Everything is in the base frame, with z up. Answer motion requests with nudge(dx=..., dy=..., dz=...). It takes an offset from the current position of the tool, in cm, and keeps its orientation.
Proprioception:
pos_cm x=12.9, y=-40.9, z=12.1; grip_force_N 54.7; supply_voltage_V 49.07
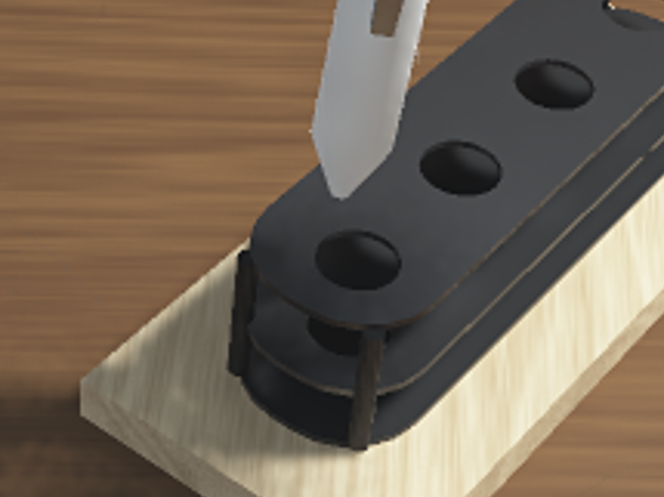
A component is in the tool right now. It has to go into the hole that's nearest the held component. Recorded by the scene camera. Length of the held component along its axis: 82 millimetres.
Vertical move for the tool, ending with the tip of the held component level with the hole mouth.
nudge(dx=0.0, dy=0.0, dz=-1.7)
